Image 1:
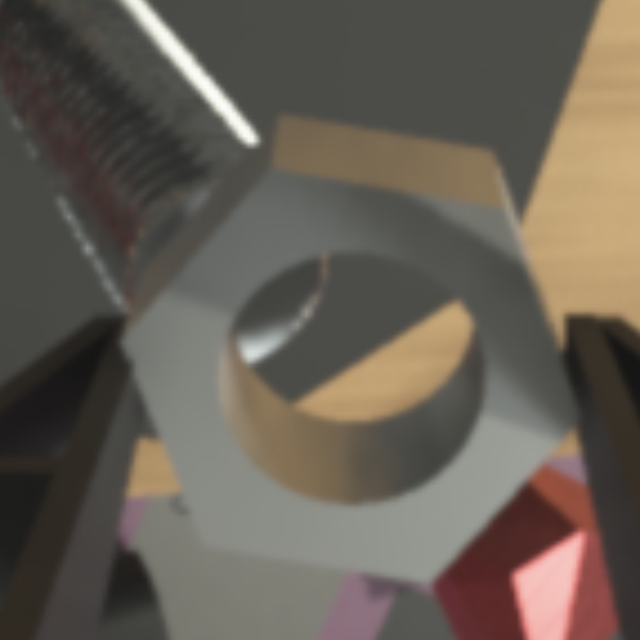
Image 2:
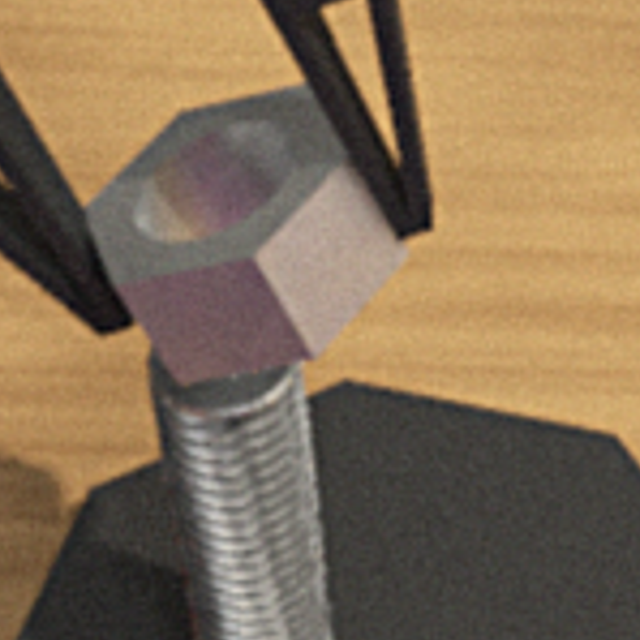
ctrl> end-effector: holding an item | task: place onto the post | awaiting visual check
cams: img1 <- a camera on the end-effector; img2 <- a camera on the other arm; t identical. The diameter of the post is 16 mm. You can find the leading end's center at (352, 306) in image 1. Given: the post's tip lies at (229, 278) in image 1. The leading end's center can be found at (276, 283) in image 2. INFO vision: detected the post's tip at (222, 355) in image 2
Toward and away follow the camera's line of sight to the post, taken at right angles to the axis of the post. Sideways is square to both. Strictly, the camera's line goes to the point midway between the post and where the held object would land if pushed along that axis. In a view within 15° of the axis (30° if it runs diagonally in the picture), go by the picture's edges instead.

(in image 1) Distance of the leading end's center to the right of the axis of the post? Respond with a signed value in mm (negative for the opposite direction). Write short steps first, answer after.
Leading end at (352, 306), post at (229, 278)
Gap along the axis ≈ 9.1 mm
Pushed straight on, it lands at (309, 252)
Its miss has a component of 79.6 px to the right
Scale that way ≈ 13.75 px/mm
Offset = 79.6 / 13.75 = 5.8 mm
So: 5.8

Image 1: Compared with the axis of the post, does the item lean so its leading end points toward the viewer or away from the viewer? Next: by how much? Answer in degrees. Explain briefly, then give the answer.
Leading end at (352, 306)
10 mm back along its center line: (352, 359)
If it were straight, that would be at (406, 374)
The difference has a component of 37.8 px toward the viewer
At about 12.59 px/mm, that's 37.8 / 12.59 = 3.0 mm
Its back end leans asin(3.0 / 10) = 17° that way, so its leading end points away from the viewer
So: 17 degrees away

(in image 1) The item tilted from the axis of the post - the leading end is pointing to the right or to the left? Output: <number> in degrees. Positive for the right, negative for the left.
13

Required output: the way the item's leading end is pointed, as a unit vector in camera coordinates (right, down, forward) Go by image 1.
[0.00, -0.20, 0.98]

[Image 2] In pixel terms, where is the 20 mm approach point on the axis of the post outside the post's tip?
(201, 215)

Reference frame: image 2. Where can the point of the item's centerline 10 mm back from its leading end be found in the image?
(231, 208)

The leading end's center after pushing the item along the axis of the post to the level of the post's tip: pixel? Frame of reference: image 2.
(283, 344)
